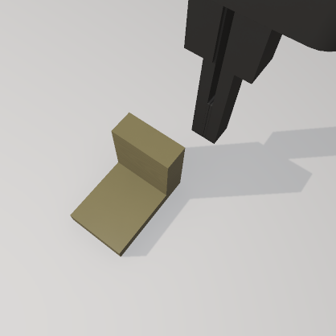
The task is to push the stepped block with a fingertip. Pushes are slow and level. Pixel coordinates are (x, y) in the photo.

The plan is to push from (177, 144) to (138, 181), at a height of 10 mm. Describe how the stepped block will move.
It slides along with almost no turn.
